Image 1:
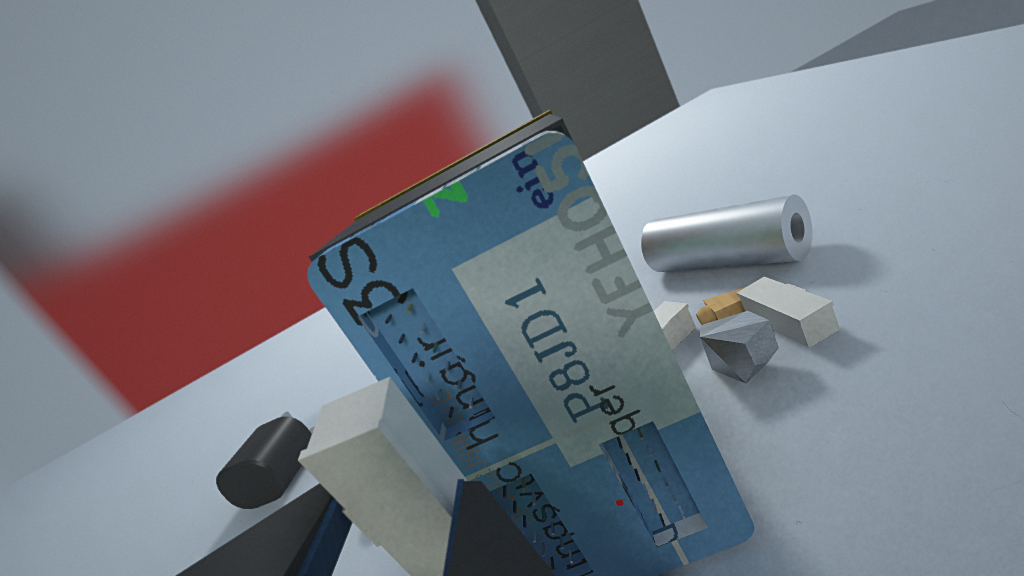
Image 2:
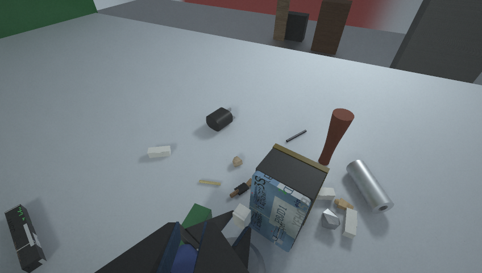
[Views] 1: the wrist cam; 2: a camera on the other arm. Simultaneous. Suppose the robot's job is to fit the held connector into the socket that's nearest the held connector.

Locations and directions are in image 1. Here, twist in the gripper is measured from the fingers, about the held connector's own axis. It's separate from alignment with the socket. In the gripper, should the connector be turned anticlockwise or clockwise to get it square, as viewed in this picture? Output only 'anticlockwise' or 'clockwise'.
clockwise
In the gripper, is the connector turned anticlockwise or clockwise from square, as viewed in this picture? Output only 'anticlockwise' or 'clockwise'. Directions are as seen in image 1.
anticlockwise
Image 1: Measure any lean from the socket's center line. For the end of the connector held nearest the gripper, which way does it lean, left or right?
right
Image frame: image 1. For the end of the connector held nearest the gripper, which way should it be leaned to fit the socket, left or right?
left
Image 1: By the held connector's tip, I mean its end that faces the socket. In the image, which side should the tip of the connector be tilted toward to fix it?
Right
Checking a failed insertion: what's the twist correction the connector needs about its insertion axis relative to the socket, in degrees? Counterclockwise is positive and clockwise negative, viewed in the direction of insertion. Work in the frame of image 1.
3.3°
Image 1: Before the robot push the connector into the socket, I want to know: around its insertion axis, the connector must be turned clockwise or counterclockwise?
Counterclockwise
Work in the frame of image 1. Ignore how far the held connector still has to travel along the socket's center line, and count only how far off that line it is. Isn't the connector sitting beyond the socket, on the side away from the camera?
Yes
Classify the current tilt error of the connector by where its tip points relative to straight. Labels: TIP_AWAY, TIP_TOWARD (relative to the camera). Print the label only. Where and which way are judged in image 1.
TIP_TOWARD
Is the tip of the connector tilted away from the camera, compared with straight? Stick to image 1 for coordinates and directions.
No
